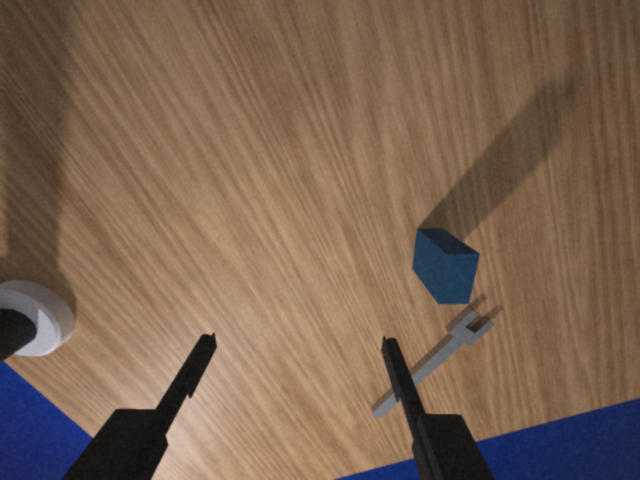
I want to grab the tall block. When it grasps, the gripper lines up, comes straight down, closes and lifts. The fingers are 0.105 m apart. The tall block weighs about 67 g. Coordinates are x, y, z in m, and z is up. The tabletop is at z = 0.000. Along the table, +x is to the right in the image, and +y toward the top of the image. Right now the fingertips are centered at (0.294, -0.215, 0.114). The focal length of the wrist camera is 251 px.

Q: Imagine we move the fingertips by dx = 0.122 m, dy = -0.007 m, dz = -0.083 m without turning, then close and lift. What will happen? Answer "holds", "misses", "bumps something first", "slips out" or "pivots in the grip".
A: holds
